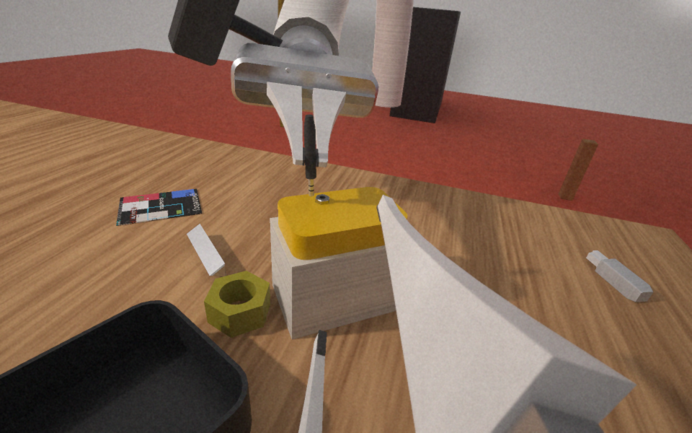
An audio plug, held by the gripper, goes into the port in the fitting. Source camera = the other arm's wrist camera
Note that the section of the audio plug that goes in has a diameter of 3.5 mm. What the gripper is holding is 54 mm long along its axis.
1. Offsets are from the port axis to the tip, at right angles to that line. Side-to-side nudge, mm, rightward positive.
7.4 mm
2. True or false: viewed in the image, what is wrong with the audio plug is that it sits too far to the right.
False
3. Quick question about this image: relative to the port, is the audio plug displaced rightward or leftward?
It's displaced leftward.
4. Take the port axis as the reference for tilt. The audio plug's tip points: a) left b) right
b
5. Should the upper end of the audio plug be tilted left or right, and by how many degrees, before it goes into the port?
Right, 3 degrees
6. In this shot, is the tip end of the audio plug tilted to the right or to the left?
It's tilted to the right.
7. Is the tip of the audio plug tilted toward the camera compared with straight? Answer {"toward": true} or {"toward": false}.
{"toward": false}
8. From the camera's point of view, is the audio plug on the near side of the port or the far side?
The near side.
